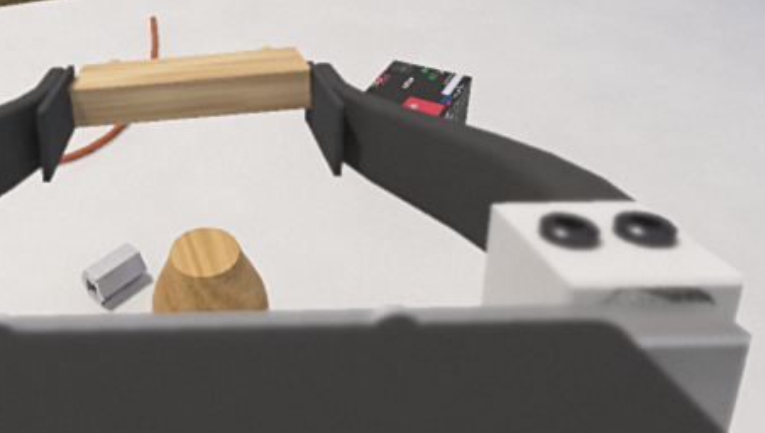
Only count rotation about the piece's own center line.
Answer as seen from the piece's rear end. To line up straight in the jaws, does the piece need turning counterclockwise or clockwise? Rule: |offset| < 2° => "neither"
clockwise
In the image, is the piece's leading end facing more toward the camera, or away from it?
away
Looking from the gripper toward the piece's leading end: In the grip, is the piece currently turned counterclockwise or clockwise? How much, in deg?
counterclockwise, 4°
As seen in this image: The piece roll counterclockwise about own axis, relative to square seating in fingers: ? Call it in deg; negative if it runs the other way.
4
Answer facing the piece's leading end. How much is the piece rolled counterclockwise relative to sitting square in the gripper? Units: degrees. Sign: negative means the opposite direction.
-4
